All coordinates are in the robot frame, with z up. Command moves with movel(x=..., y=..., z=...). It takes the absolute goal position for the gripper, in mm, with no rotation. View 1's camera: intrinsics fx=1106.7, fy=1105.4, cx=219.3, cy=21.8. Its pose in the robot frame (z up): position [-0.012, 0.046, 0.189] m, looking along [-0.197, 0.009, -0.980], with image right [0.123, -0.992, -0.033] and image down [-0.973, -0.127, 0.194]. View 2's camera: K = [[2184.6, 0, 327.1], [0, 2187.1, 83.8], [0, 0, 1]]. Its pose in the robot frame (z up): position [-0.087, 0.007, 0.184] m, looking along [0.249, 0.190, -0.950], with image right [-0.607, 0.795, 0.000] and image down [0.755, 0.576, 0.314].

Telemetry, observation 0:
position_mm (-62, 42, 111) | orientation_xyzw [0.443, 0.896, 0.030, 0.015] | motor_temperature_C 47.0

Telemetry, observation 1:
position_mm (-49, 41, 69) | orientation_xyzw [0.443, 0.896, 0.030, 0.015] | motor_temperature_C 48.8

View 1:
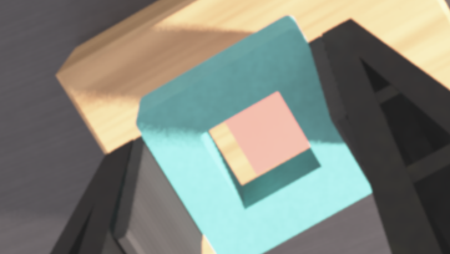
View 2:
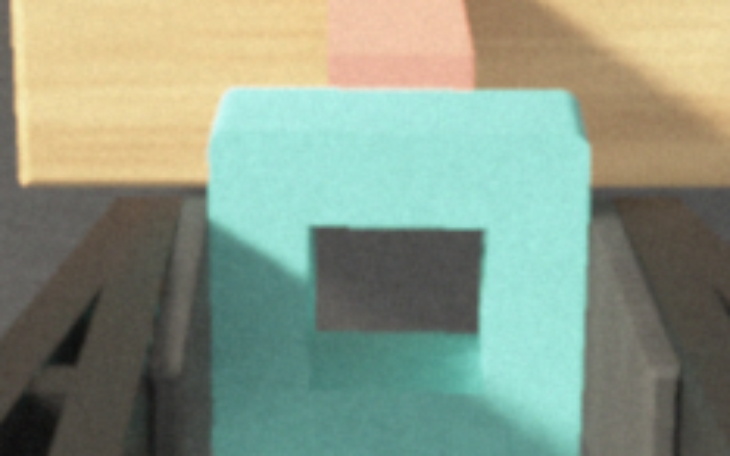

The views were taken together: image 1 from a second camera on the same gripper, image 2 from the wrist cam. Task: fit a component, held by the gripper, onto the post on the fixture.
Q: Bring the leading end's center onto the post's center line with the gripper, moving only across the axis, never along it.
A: movel(x=-52, y=39, z=69)
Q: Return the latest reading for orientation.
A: [0.443, 0.896, 0.030, 0.015]
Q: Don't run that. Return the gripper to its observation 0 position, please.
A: movel(x=-62, y=42, z=111)
